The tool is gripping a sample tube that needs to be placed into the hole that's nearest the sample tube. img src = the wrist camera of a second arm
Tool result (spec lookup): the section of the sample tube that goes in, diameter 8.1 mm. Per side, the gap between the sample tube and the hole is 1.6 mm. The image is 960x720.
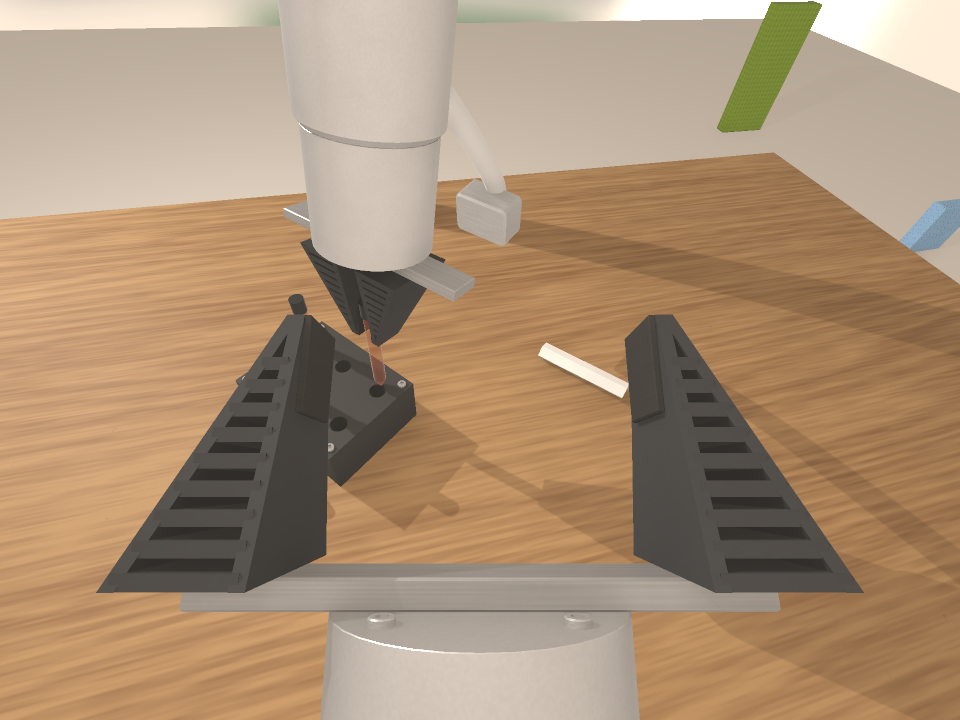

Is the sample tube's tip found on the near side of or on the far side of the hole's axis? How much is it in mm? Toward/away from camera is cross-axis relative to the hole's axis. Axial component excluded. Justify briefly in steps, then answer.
Tip at (381, 384), hole at (377, 390)
Gap along the axis ≈ 0.2 mm
Pushed straight in, it lands at (381, 384)
Its miss has a component of 5.7 px to the far side
Scale that way ≈ 1.16 px/mm
Offset = 5.7 / 1.16 = 4.9 mm
Final answer: Far side, 4.9 mm
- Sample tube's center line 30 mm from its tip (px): (376, 356)
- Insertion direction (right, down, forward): [-0.05, 0.65, 0.76]
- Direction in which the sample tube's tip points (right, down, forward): [-0.07, 0.62, 0.78]
